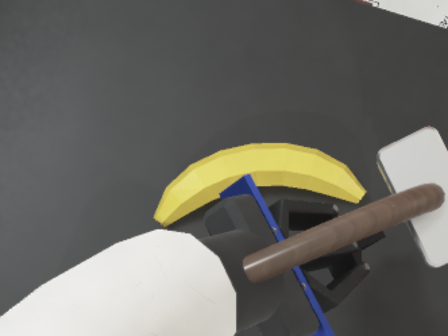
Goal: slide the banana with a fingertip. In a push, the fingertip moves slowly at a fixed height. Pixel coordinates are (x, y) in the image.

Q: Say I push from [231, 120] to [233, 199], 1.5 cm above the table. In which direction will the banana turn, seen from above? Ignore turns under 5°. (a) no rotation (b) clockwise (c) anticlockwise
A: c
